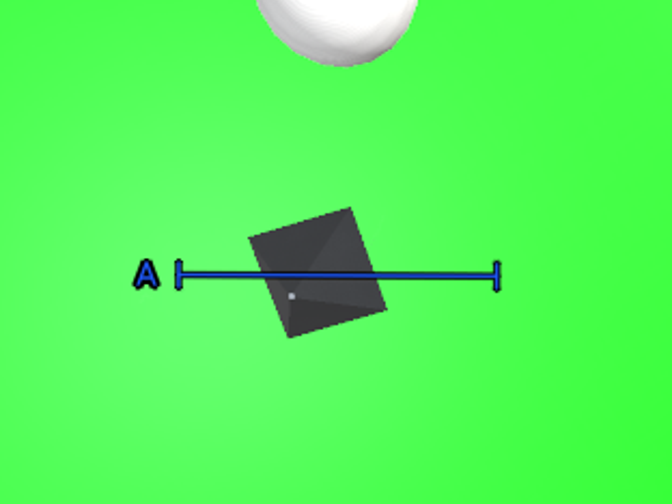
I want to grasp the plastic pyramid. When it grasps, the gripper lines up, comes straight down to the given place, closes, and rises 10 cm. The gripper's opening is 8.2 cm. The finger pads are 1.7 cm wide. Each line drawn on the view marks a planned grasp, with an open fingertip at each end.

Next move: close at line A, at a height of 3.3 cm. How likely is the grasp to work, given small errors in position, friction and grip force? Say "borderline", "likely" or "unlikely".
unlikely
